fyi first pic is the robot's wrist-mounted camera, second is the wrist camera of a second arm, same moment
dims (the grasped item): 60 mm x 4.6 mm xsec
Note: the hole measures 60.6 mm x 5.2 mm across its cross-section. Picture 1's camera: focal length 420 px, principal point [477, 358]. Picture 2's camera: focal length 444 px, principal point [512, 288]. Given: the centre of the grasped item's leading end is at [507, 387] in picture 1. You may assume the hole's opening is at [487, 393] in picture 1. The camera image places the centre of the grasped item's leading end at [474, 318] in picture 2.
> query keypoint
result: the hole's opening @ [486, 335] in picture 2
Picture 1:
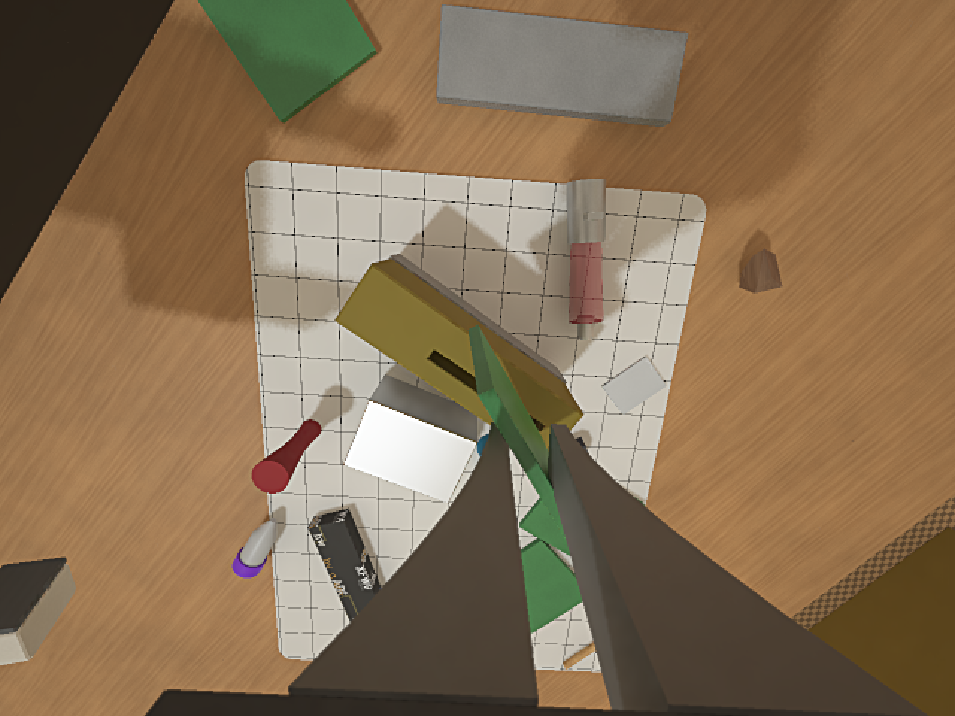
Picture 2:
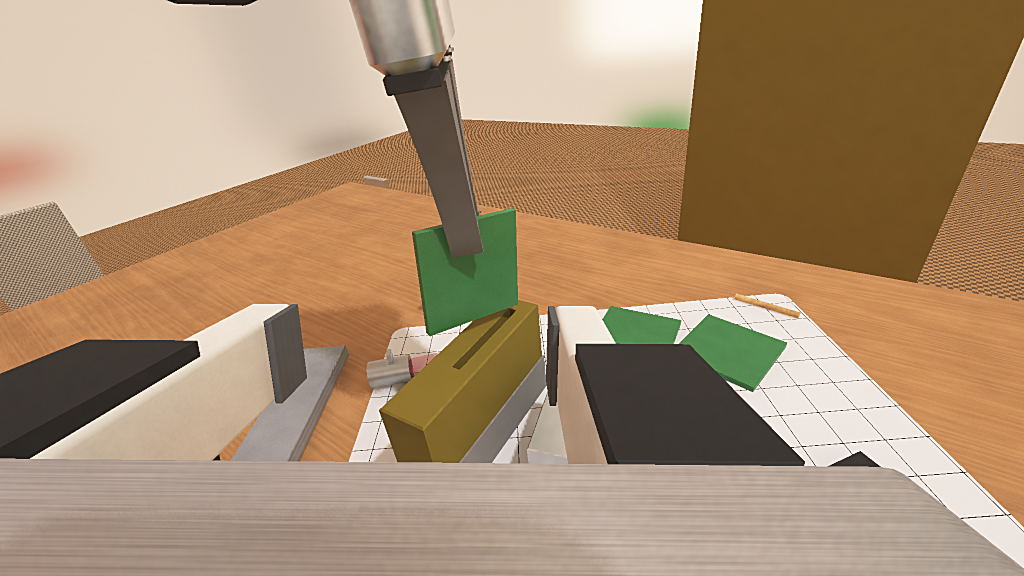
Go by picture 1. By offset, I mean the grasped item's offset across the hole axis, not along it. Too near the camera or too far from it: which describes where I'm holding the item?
Too near the camera.

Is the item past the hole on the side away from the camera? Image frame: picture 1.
No

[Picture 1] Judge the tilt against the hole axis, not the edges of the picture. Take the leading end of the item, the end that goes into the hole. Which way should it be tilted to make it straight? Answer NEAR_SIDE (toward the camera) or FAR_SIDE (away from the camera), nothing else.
FAR_SIDE

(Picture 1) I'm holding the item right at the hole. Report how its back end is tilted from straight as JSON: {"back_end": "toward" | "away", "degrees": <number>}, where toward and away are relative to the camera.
{"back_end": "away", "degrees": 5}

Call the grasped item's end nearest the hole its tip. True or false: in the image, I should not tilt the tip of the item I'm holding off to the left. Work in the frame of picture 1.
True

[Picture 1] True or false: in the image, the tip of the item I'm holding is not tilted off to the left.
False

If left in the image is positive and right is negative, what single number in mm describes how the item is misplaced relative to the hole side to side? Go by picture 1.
-9 mm

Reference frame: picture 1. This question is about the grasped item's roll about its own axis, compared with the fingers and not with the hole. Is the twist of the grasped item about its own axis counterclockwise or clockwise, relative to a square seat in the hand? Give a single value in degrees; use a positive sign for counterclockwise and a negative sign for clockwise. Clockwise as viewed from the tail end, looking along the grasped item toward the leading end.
+30

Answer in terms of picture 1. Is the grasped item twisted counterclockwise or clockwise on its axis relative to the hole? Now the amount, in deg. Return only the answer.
Clockwise, 25°

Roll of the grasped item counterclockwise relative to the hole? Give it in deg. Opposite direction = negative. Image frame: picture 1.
-25
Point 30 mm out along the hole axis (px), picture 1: [490, 421]
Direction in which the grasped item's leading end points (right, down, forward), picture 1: [-0.06, -0.34, 0.94]
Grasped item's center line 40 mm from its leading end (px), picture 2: [469, 256]
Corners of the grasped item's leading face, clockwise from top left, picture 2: [426, 333], [514, 301], [518, 304], [429, 336]
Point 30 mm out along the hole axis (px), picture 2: [479, 293]
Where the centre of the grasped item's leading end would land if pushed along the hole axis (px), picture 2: [476, 329]
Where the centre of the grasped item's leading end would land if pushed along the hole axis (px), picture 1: [505, 380]

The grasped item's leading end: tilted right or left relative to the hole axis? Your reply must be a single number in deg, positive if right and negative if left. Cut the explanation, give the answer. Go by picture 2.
-4

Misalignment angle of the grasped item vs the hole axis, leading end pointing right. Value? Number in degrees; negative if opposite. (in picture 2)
-4
